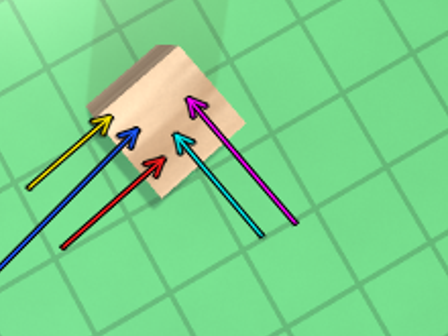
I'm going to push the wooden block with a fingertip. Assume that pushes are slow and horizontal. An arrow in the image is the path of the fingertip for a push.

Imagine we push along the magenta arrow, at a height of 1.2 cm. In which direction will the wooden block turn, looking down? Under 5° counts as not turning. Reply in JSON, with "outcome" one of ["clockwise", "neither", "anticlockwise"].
{"outcome": "anticlockwise"}
